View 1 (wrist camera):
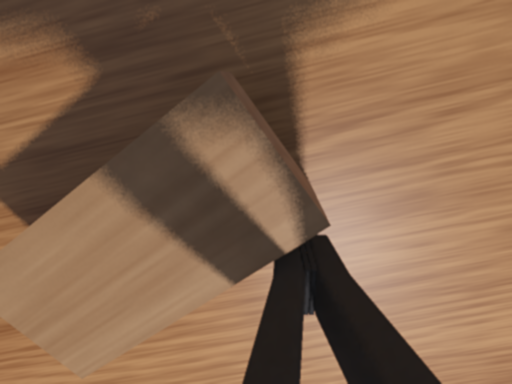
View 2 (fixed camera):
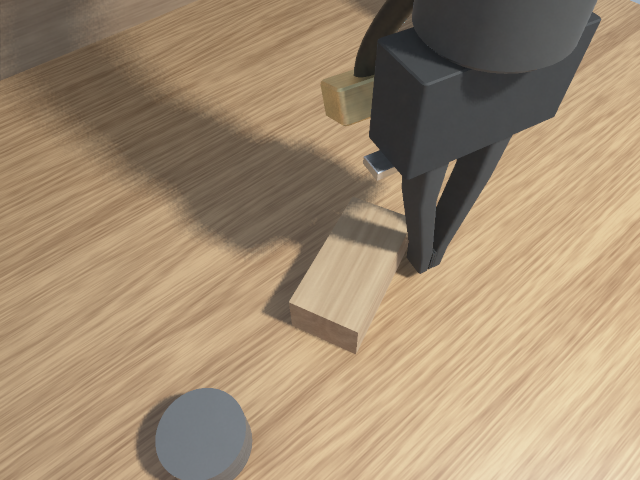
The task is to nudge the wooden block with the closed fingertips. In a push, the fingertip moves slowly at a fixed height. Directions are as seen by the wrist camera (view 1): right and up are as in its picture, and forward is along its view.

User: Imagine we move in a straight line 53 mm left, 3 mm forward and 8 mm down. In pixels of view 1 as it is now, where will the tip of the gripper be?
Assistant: (157, 274)

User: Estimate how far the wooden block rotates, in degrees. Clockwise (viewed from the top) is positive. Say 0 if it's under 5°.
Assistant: 11

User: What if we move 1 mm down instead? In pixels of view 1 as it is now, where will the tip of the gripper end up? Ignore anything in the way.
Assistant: (300, 258)

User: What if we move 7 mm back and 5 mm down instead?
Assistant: (304, 273)

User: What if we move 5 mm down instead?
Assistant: (301, 268)

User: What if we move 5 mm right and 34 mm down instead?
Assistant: (314, 348)
